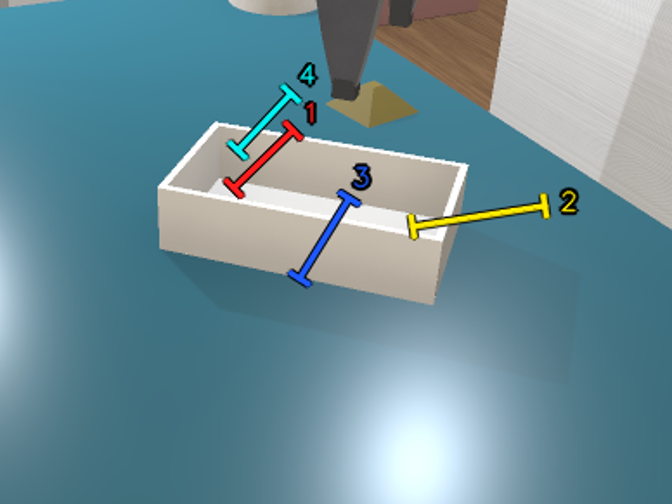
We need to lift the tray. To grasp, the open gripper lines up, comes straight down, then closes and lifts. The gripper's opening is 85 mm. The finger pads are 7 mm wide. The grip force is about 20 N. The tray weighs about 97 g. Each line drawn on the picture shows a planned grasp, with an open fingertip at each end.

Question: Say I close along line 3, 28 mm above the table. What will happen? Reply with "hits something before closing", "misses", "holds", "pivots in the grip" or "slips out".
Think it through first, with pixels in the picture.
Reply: Open fingertips: (299, 278) and (349, 198)
Way in: clear.
The fingers overlap it by 12 mm from their tips.
Width at the pads: 3 mm
Once gripped, the pads press on it head-on.
Weight: about 97 g
Center of mass: (314, 215), 45 mm horizontally from the middle of where it's gripped
The pads can hold that.
Answer: holds
